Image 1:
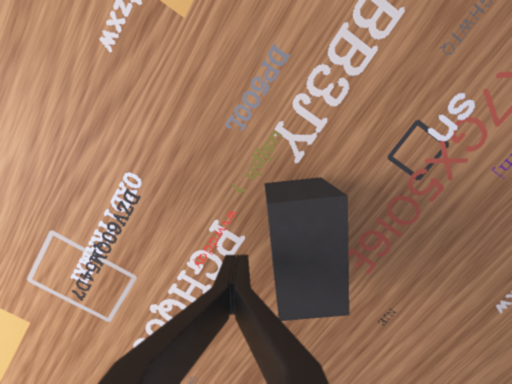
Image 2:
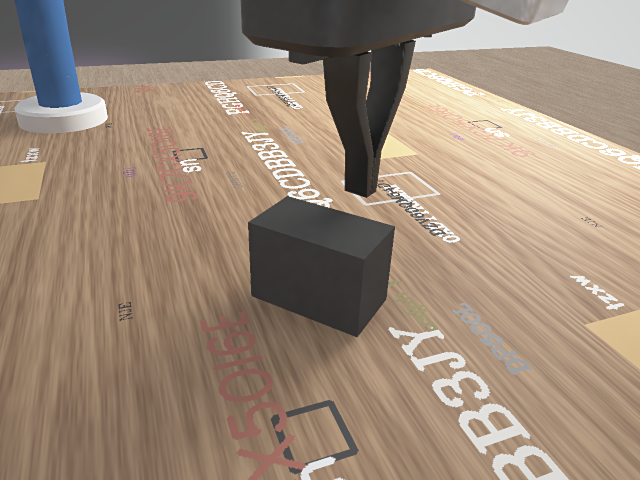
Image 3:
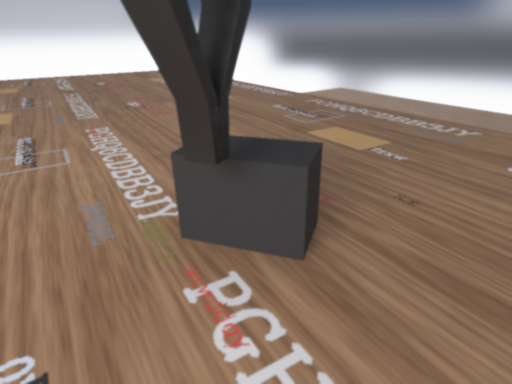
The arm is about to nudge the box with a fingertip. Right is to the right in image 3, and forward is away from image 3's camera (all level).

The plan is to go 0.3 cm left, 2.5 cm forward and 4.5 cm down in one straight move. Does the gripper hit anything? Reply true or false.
true
